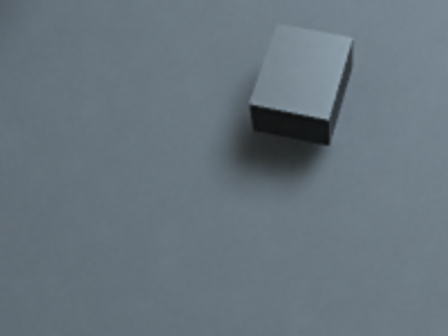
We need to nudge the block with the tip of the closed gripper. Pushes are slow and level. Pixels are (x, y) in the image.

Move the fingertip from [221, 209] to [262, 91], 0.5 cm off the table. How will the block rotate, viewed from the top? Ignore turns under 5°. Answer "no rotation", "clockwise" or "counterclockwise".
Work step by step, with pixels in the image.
In the image, it goes mostly up.
The center of mass is at [303, 84].
The push's line passes left of the center of mass.
Pushing up, left of the center of mass, turns it clockwise.
Answer: clockwise
